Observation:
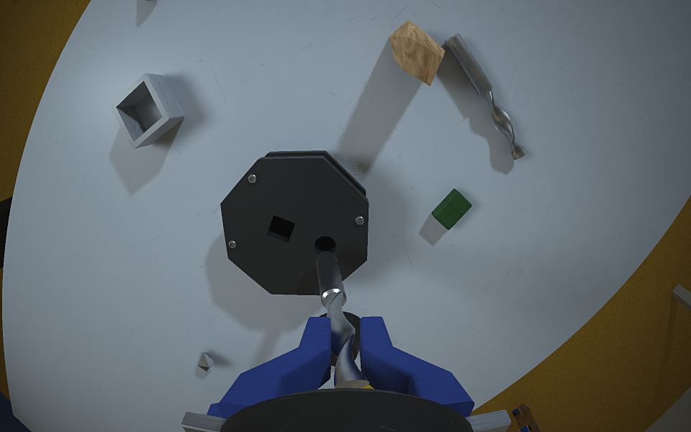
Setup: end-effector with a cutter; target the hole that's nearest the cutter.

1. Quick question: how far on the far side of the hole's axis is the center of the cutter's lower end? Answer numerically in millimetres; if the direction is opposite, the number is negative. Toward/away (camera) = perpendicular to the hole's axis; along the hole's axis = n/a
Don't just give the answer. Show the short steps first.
Leading end at [326, 259], hole at [325, 246]
Gap along the axis ≈ 8.5 mm
Pushed straight in, it lands at [326, 253]
Its miss has a component of 6.5 px farther from the camera
Scale that way ≈ 1.53 px/mm
Offset = 6.5 / 1.53 = 4.2 mm
Answer: 4.2
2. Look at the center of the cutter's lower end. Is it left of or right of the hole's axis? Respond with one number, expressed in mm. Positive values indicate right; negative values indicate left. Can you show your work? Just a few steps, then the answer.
Leading end at [326, 259], hole at [325, 246]
Gap along the axis ≈ 8.5 mm
Pushed straight in, it lands at [326, 253]
Its miss has a component of 2.3 px right
Scale that way ≈ 1.7 px/mm
Offset = 2.3 / 1.7 = 1.4 mm
Answer: 1.4
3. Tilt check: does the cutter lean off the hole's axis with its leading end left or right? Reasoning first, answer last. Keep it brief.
Leading end at [326, 259]
50 mm back along its center line: [336, 312]
If it were straight, that would be at [320, 312]
The difference has a component of 16.4 px right
At about 2.34 px/mm, that's 16.4 / 2.34 = 7.0 mm
Its back end leans asin(7.0 / 50) = 8° that way, so its leading end points left
Answer: Left
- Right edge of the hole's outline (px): [336, 247]
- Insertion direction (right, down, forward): [0.00, -0.34, 0.94]
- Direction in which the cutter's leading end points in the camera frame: [-0.14, -0.34, 0.93]
